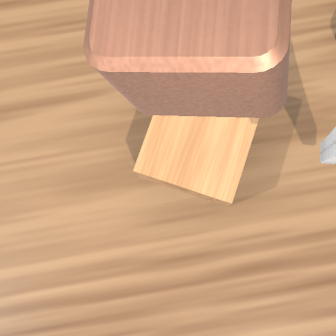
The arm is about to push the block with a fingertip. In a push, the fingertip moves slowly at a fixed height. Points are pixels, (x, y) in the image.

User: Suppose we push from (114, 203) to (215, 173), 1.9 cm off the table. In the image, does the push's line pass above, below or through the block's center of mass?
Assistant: Below it

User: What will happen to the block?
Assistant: It slides, and turns counterclockwise by about 20° (seen from above).
